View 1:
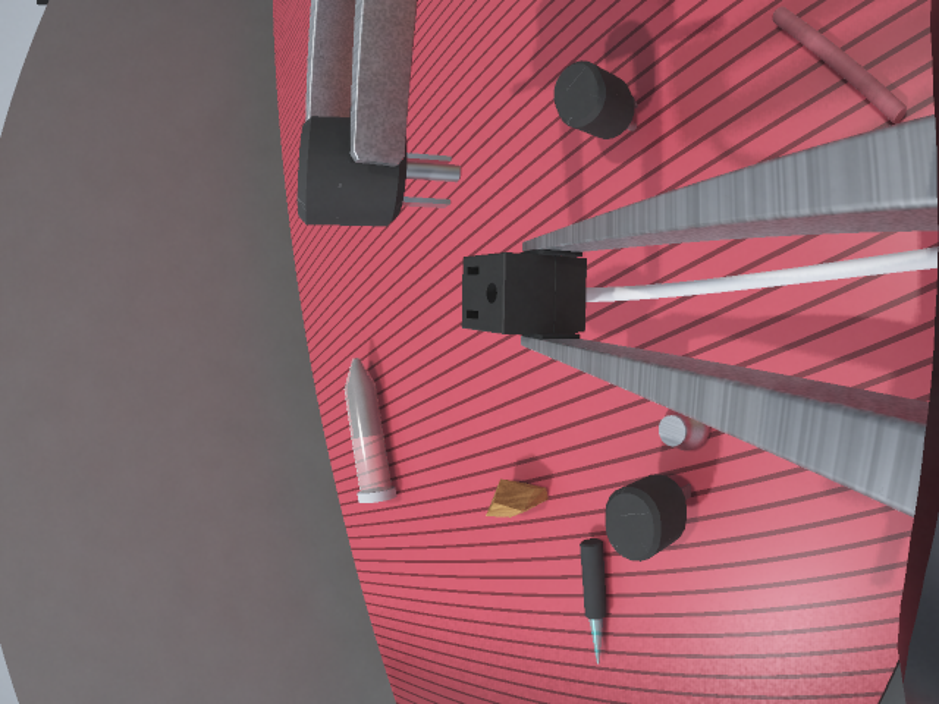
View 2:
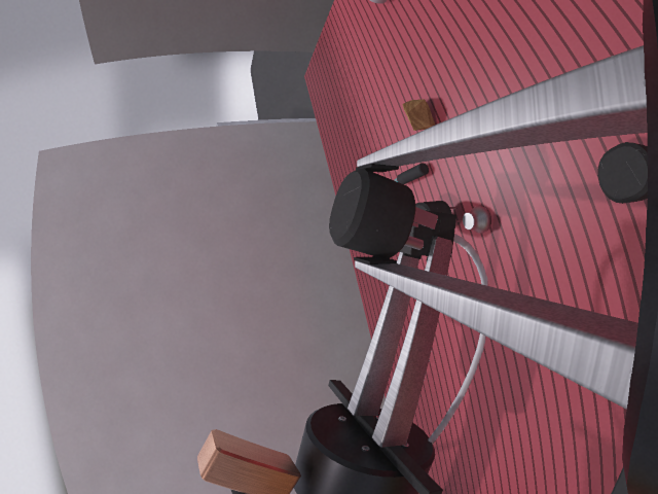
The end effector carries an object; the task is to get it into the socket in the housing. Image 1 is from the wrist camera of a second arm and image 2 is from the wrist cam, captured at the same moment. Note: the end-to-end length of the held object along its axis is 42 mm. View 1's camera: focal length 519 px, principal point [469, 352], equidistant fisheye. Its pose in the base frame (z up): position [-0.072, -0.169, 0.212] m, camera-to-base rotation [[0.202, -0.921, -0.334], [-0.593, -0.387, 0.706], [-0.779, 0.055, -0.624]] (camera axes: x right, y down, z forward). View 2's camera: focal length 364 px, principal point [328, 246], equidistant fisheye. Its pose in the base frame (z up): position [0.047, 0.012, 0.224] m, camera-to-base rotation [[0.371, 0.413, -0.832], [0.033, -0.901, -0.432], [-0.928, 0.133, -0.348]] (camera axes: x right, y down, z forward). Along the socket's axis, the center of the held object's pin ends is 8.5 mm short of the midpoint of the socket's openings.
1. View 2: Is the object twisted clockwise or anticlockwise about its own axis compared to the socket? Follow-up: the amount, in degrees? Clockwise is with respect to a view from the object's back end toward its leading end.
1° anticlockwise

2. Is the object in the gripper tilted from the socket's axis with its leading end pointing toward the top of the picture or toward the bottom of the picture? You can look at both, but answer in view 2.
Down

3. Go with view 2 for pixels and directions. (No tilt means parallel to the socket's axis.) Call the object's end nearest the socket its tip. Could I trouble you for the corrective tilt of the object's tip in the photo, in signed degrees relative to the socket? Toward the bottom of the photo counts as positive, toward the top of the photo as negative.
-11°

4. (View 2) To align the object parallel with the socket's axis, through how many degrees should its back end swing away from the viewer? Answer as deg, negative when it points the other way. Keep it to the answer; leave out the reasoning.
1

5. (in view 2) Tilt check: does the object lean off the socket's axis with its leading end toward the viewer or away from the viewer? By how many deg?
1° away

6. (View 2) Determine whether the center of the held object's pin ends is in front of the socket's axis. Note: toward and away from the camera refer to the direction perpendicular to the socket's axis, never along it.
Yes

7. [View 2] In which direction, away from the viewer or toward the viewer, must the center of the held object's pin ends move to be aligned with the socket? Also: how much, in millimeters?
31.9 mm away
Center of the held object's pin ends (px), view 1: [453, 178]
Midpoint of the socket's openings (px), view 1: [481, 292]
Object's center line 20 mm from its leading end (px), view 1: [381, 174]
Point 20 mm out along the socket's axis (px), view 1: [414, 291]
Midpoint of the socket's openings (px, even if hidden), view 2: [402, 230]
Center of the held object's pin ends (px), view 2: [424, 232]
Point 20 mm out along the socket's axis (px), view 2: [370, 227]
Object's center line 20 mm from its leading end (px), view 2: [389, 220]
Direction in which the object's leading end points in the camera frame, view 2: [0.89, 0.25, 0.39]
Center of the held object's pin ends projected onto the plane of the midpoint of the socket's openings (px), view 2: [438, 234]
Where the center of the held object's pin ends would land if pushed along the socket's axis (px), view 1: [480, 182]
